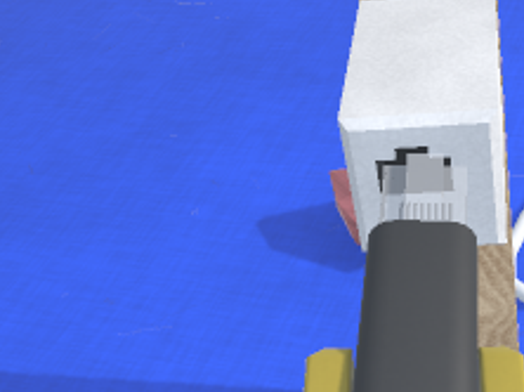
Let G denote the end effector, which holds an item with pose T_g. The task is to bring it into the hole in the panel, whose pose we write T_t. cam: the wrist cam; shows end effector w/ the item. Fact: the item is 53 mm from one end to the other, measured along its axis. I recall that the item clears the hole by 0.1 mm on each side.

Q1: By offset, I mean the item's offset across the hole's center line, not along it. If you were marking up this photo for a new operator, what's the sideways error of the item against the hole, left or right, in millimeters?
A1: Right, 1.7 mm

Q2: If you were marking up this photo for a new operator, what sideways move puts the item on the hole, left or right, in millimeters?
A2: Left, 1.7 mm

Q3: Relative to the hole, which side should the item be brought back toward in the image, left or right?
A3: Left

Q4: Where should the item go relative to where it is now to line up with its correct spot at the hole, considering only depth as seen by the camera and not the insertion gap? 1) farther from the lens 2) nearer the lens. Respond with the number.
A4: 1

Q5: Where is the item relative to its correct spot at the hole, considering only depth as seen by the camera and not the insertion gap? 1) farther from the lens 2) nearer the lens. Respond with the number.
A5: 2

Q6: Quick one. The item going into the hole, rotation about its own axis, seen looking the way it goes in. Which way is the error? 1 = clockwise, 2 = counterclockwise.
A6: 1

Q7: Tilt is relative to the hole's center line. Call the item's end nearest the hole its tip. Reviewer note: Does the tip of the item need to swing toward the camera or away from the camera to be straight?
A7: The tip needs to swing 2.7° away from the camera.
